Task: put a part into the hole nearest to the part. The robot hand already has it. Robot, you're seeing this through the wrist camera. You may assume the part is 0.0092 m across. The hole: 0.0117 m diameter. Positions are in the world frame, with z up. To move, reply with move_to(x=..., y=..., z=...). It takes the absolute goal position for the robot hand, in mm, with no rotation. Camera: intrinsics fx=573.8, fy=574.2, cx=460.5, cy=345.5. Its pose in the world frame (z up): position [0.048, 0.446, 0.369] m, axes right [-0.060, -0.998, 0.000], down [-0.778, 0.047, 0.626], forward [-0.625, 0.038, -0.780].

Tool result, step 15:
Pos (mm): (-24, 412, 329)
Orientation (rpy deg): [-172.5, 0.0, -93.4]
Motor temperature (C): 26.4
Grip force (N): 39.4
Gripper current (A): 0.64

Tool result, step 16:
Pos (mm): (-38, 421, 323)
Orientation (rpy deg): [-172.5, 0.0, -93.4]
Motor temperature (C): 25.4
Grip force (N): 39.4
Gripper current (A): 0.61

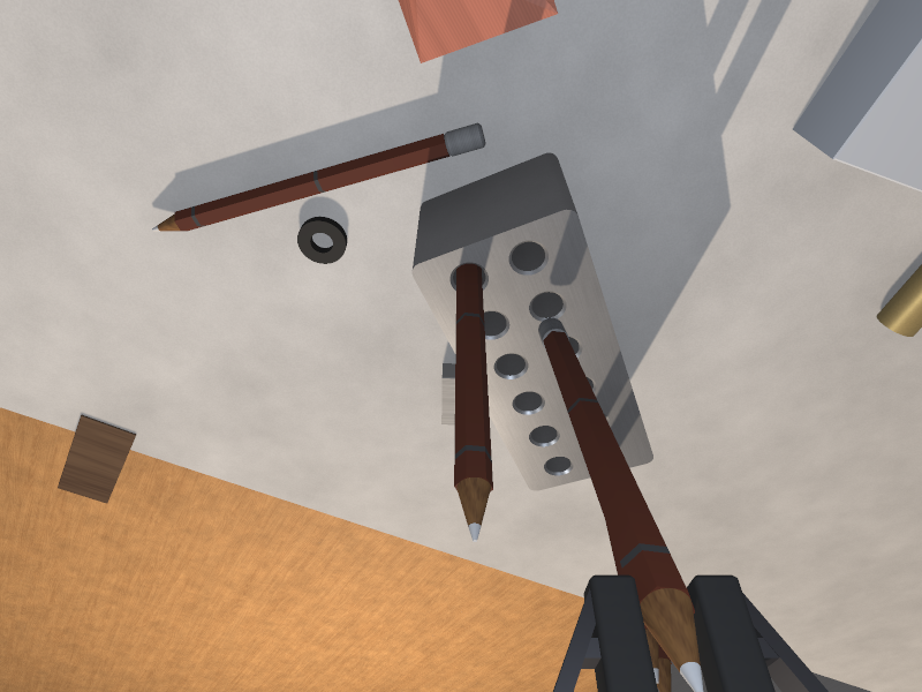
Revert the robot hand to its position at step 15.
move_to(x=-24, y=412, z=329)
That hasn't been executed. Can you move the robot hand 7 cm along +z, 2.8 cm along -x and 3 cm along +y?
move_to(x=-66, y=451, z=393)
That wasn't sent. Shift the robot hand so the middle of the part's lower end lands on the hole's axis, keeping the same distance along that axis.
move_to(x=-33, y=421, z=323)
